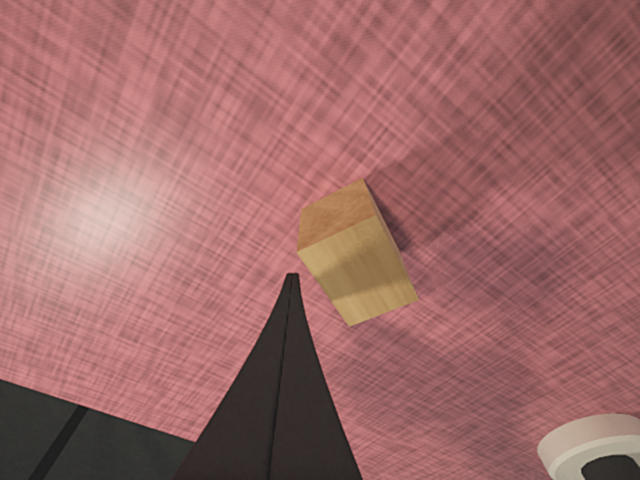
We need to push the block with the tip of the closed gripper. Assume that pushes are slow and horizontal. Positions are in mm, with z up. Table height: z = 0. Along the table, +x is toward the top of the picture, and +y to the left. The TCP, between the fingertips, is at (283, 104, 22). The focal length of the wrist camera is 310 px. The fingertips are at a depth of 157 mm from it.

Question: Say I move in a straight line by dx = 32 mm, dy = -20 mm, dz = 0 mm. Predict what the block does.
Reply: It slides, and turns clockwise by about 40° (seen from above).
